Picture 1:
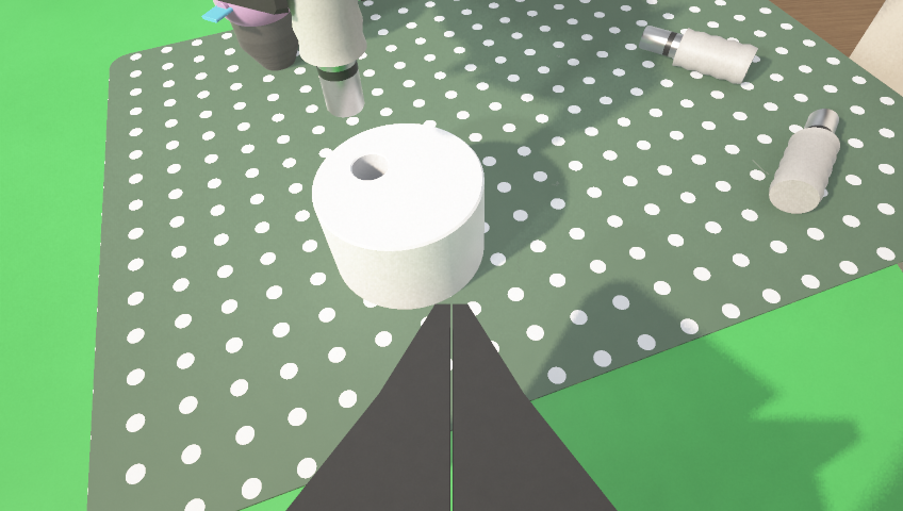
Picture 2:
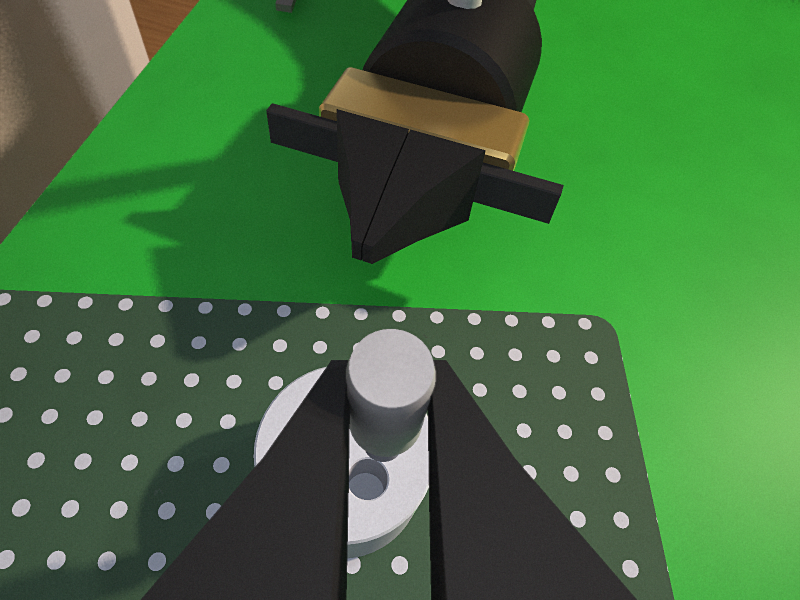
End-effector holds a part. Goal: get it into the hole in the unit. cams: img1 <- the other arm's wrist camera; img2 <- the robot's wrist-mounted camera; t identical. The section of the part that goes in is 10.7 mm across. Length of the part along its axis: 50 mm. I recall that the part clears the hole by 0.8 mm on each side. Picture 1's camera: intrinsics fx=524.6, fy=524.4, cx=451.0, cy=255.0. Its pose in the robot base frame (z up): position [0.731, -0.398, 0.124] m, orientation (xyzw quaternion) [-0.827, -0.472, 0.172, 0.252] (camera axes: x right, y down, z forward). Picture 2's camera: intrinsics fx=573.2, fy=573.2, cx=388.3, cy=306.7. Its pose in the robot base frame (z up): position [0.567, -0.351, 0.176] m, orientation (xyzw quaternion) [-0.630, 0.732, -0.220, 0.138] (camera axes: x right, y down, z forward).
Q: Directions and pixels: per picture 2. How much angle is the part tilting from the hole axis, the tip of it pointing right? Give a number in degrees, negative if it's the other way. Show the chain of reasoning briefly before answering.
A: Tip at (383, 442)
30 mm back along its center line: (387, 402)
If it were straight, that would be at (392, 401)
The difference has a component of 4.7 px left
At about 4.59 px/mm, that's 4.7 / 4.59 = 1.0 mm
Its upper end leans asin(1.0 / 30) = 2° that way, so its tip points right
=> 2
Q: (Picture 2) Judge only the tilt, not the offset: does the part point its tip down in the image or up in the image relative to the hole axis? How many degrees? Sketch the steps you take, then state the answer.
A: Tip at (383, 442)
30 mm back along its center line: (387, 402)
If it were straight, that would be at (392, 401)
The difference has a component of 1.1 px down in the image
At about 4.38 px/mm, that's 1.1 / 4.38 = 0.3 mm
Its upper end leans asin(0.3 / 30) = 1° that way, so its tip points up in the image
=> Up, 1°
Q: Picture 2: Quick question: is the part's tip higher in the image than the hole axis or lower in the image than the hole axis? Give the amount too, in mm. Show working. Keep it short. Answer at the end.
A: Tip at (383, 442), hole at (367, 478)
Gap along the axis ≈ 27.9 mm
Pushed straight in, it lands at (377, 468)
Its miss has a component of 10.3 px up in the image
Scale that way ≈ 3.34 px/mm
Offset = 10.3 / 3.34 = 3.1 mm
=> Higher, 3.1 mm
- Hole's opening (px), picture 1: (369, 166)
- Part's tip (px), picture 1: (346, 105)
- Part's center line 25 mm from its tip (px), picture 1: (327, 22)
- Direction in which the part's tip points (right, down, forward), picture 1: [0.02, 0.60, 0.80]
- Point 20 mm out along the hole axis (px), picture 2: (370, 461)
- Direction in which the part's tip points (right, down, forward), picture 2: [-0.04, 0.49, 0.87]
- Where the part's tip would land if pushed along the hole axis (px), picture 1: (363, 174)
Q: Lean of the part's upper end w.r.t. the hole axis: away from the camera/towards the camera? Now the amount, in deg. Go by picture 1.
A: Away, 1°
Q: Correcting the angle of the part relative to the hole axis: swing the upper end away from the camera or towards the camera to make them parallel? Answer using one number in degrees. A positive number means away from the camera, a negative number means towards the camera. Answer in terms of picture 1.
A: -1
